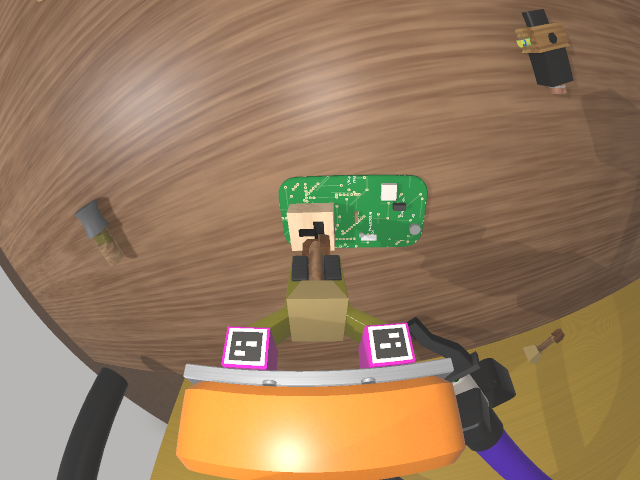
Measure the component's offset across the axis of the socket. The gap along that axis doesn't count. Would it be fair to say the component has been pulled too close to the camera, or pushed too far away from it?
pulled
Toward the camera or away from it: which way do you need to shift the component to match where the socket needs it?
Away
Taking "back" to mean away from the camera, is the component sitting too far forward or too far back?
too far forward
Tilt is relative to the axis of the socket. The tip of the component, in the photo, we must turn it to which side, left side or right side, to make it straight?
right
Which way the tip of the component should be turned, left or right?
It should be turned to the right.
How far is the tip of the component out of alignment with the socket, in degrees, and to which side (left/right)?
6 degrees, left
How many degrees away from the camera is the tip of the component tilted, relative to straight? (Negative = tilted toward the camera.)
-2°
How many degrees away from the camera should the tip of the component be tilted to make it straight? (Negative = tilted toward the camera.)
2°
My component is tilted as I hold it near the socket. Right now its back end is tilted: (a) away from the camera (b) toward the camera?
a
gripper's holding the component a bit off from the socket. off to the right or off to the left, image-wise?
to the right
